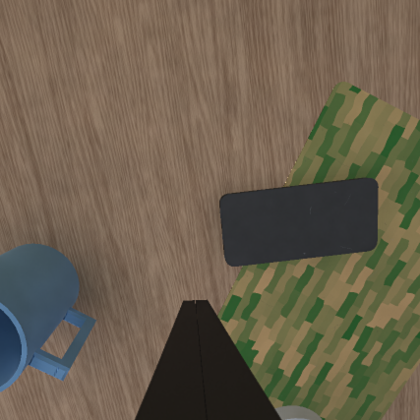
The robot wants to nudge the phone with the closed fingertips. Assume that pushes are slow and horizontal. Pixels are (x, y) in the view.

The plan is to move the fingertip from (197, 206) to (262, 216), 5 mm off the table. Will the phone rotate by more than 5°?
No

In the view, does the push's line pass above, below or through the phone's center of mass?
Through it

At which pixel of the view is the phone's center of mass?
(298, 222)

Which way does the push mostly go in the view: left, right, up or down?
right
